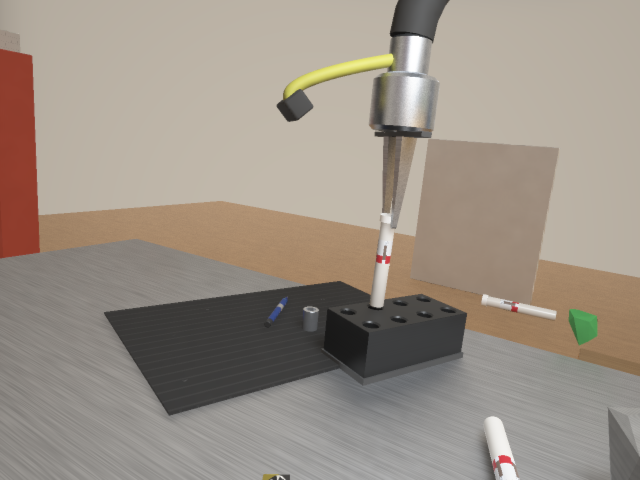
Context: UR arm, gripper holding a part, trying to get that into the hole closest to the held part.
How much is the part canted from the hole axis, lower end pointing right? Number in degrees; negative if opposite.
-1
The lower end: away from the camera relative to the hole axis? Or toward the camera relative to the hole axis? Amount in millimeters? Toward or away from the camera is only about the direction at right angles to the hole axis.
Unclear from this view: probably between 8.0 mm toward and 8.0 mm away. A closer look or another angle would help.
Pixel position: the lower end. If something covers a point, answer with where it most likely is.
[376, 305]
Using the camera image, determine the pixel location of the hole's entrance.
[375, 307]
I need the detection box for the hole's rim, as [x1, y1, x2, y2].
[368, 304, 382, 309]
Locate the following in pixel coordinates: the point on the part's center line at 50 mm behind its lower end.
[381, 267]
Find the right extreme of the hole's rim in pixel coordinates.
[382, 308]
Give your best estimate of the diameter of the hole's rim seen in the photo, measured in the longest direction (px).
15 px
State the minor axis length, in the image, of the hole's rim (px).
5 px
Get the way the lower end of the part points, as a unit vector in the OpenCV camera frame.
[-0.10, 0.96, 0.25]
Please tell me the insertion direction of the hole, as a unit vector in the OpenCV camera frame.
[-0.09, 0.98, 0.20]
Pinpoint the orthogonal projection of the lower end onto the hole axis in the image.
[375, 305]
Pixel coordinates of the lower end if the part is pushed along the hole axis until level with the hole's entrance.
[376, 307]
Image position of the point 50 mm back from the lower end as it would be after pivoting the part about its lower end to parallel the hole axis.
[380, 266]
